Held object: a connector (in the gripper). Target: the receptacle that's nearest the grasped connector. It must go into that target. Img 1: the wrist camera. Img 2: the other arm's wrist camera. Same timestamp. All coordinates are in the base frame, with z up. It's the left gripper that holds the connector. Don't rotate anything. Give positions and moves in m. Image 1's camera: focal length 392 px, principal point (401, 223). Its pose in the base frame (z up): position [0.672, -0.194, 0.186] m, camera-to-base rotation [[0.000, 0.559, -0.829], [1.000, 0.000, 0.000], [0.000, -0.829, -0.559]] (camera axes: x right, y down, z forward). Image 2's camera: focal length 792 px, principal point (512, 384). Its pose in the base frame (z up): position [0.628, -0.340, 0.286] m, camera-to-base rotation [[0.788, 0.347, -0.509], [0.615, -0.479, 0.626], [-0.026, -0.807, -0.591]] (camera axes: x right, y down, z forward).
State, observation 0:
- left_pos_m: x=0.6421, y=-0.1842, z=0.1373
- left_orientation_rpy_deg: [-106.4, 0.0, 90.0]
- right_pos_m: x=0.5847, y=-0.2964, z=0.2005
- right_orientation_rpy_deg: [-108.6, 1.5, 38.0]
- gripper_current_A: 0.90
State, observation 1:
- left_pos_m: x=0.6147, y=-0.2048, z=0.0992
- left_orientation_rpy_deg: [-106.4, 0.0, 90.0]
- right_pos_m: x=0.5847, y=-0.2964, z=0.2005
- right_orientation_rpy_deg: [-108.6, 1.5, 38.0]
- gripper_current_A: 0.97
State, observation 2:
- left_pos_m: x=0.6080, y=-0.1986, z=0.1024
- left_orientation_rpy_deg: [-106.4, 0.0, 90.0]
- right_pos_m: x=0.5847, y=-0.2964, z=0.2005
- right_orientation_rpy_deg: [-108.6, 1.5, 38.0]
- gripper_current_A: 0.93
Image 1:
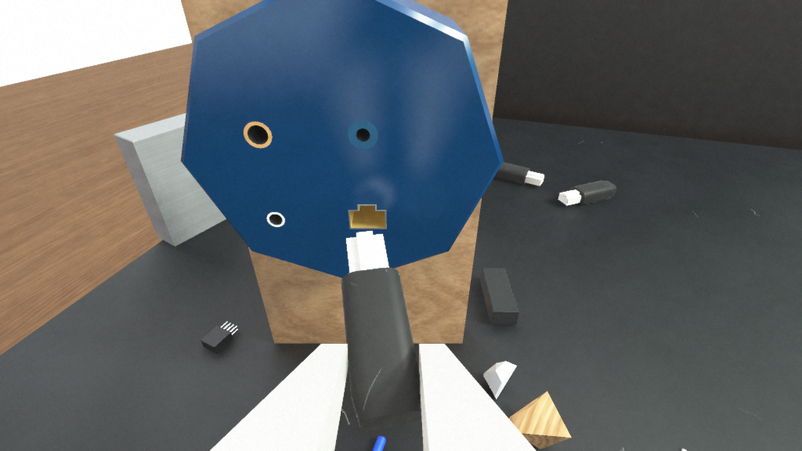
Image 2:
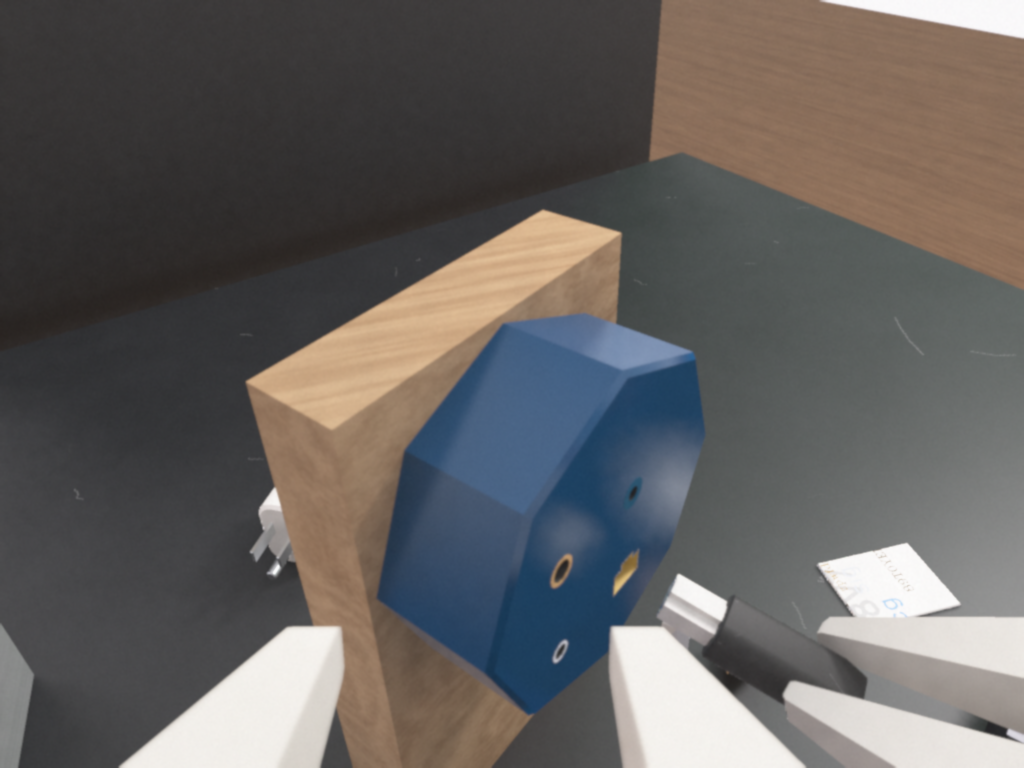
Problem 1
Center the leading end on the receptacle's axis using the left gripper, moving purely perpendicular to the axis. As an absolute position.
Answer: x=0.6080, y=-0.1986, z=0.1024
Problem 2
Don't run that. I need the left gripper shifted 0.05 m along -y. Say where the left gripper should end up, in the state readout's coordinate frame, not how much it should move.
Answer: x=0.6080, y=-0.2486, z=0.1024
